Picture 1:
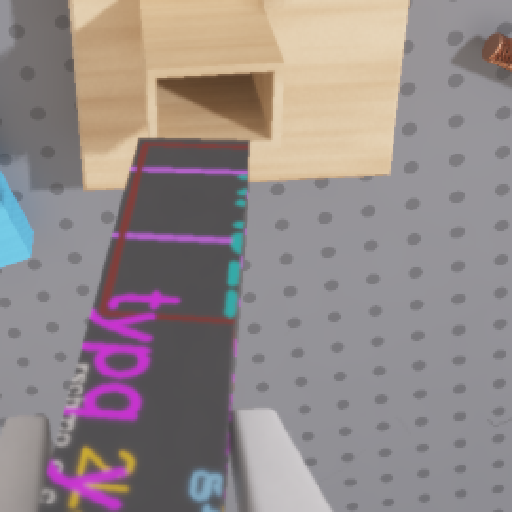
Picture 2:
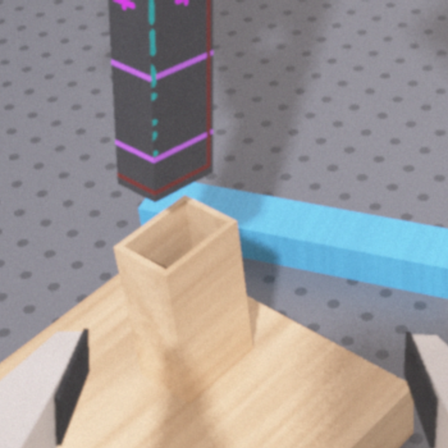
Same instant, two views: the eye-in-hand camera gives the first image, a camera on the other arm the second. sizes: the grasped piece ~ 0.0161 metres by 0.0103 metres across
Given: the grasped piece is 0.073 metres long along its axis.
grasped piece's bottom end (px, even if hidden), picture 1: [194, 168]
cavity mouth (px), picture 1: [214, 109]
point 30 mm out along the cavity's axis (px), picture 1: [237, 217]
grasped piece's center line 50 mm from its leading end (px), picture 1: [154, 404]
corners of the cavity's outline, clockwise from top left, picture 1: [156, 77], [274, 71], [271, 140], [158, 146]
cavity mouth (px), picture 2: [175, 234]
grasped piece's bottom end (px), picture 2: [165, 179]
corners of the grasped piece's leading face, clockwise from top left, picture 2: [120, 185], [176, 157], [210, 173], [155, 202]
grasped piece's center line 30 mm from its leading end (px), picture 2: [162, 35]
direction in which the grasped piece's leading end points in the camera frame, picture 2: [-0.04, 0.81, 0.59]
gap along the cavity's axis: 8.9 mm
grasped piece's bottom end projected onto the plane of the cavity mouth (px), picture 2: [172, 214]
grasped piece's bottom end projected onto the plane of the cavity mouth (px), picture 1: [189, 138]
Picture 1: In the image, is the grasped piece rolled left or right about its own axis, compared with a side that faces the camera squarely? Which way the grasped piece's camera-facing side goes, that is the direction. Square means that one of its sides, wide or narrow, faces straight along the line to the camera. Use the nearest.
left
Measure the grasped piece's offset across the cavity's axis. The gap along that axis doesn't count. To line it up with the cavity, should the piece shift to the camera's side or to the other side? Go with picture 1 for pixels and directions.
the camera's side
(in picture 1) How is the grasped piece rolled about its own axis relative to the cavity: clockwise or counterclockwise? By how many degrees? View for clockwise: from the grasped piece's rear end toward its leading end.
0°
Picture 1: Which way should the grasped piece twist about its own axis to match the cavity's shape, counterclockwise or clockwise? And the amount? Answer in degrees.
0°
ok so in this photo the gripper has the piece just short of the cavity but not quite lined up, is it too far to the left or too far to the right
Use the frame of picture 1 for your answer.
too far to the left
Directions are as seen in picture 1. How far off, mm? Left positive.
4.6 mm
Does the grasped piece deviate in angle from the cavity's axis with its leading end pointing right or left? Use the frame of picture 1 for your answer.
right
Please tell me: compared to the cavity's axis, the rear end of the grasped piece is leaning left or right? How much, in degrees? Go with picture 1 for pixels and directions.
left, 9°
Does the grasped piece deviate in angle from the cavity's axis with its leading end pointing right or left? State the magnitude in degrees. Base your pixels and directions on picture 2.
left, 7°
